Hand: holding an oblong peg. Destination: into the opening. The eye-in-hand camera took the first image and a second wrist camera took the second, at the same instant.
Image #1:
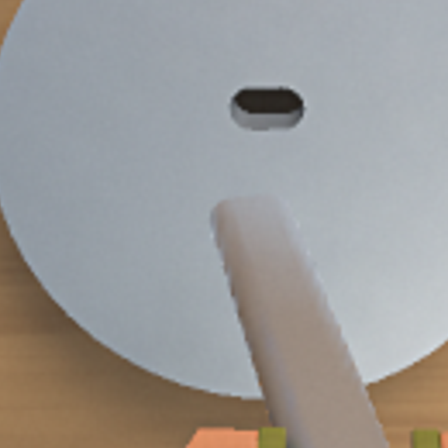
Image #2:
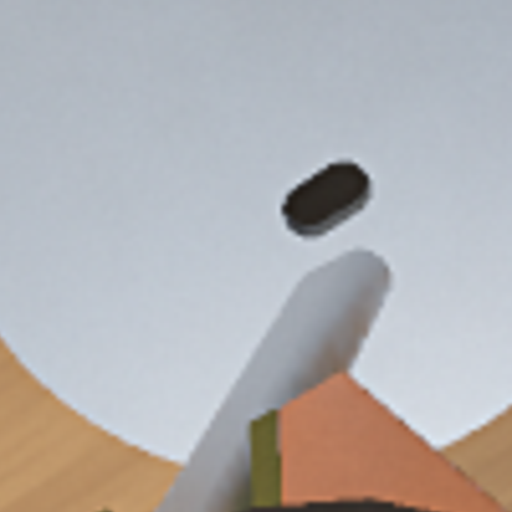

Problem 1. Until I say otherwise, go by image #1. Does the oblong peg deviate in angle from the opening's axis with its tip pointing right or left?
left
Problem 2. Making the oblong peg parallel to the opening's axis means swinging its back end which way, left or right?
left
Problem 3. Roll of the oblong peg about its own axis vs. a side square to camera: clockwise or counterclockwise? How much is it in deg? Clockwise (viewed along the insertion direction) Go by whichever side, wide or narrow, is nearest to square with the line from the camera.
16 degrees clockwise
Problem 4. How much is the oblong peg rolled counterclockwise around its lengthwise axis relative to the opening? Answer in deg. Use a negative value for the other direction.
-2
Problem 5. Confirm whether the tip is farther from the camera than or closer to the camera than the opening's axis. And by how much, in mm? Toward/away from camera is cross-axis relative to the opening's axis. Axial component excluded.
1 mm closer
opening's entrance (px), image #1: (267, 108)
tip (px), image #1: (251, 218)
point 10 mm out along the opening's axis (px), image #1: (263, 137)
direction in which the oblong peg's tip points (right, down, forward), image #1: [-0.23, -0.59, 0.77]
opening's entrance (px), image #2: (326, 199)
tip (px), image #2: (342, 289)
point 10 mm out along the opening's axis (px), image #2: (329, 219)
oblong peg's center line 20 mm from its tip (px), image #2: (298, 367)
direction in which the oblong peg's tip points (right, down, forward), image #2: [0.24, -0.24, 0.94]
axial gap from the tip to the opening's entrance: 36 mm
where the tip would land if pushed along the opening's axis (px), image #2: (330, 205)
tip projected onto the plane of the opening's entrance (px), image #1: (266, 103)
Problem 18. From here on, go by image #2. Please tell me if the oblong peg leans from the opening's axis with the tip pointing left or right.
right
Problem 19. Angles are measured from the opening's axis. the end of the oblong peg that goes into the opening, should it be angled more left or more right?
left
